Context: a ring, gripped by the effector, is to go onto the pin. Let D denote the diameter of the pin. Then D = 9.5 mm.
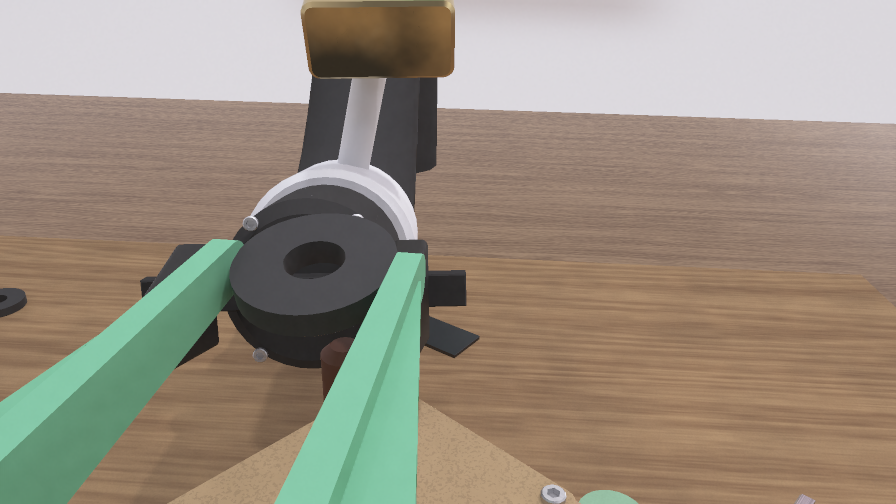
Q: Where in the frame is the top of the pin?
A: (344, 344)

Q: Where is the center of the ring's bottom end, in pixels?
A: (318, 281)

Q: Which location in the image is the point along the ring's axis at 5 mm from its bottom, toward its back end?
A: (314, 260)

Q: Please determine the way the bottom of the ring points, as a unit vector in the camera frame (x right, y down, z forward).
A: [0.04, 0.80, 0.60]

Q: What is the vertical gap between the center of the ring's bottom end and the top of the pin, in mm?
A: 14 mm

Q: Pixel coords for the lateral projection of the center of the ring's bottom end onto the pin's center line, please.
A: (340, 282)

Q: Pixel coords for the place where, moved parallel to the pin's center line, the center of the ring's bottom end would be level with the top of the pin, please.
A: (322, 343)

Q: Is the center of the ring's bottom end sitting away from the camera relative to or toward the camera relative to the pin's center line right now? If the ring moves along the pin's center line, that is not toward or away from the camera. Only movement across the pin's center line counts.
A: away

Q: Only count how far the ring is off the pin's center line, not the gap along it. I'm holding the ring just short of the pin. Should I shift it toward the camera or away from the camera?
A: I should shift it toward the camera.

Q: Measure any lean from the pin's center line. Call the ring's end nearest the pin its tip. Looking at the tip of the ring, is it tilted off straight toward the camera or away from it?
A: Away

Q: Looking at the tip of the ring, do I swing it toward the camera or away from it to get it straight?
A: Toward

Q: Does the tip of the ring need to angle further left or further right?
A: Further left

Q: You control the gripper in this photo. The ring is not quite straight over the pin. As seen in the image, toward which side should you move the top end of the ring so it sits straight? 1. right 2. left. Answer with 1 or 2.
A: 1
